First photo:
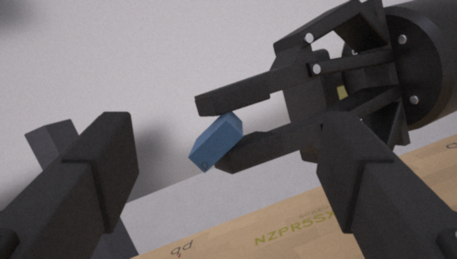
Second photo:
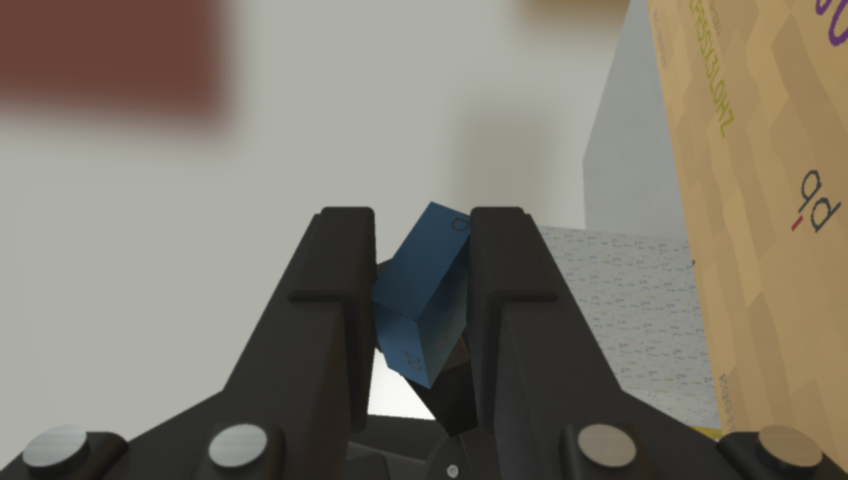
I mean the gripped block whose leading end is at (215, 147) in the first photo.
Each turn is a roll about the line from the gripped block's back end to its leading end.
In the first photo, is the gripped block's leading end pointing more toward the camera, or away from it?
toward

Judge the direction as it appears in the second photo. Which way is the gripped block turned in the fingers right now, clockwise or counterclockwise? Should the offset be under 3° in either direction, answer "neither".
clockwise

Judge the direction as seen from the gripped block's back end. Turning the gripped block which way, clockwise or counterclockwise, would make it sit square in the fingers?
counterclockwise

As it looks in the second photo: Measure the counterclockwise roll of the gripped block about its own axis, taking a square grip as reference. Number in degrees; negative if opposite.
-29
